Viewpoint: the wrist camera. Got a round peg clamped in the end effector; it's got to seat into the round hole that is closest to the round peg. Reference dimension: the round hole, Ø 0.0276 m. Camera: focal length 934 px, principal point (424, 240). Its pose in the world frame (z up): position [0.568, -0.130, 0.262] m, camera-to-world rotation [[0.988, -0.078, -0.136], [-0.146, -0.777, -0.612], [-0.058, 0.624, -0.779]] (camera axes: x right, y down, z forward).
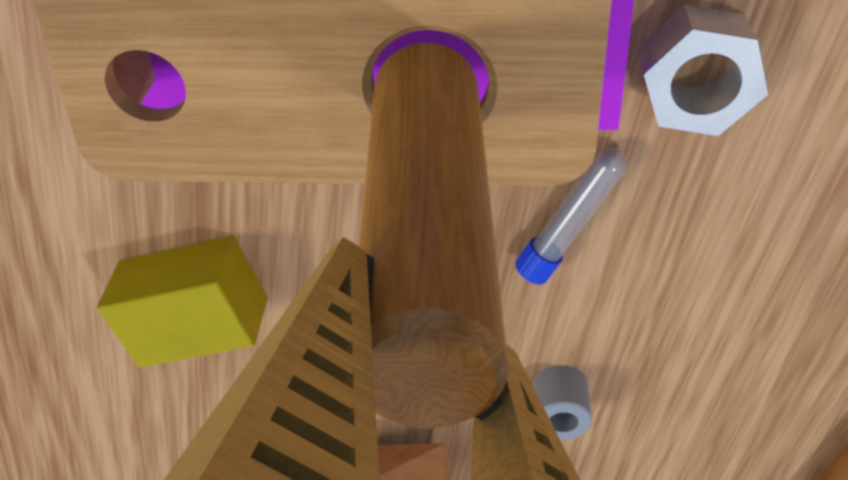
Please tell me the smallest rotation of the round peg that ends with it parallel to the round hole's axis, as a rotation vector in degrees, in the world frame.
[3, -4, 0]

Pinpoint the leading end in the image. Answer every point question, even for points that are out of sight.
(426, 87)

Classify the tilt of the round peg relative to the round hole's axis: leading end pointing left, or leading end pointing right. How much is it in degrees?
left, 3°

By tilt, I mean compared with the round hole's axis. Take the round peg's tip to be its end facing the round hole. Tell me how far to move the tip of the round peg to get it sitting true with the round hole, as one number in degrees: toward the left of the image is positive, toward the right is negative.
-3°

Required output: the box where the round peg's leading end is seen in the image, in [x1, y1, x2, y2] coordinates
[383, 47, 468, 125]

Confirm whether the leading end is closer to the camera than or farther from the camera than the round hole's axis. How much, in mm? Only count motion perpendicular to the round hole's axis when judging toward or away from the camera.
closer, 0.6 mm

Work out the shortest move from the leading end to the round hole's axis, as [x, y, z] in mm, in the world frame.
[0.6, -0.7, 0.0]

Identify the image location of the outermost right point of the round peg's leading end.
(468, 91)

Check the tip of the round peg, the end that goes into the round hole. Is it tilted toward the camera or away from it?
Away from it

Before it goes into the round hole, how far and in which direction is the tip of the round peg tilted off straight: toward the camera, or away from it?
4° away from the camera

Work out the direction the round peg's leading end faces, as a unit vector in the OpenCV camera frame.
[0.00, -0.57, 0.82]

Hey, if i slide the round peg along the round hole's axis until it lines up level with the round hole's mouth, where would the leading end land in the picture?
(426, 85)

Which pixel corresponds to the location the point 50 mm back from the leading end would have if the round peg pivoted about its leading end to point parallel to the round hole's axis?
(411, 218)

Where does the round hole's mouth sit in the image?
(429, 88)
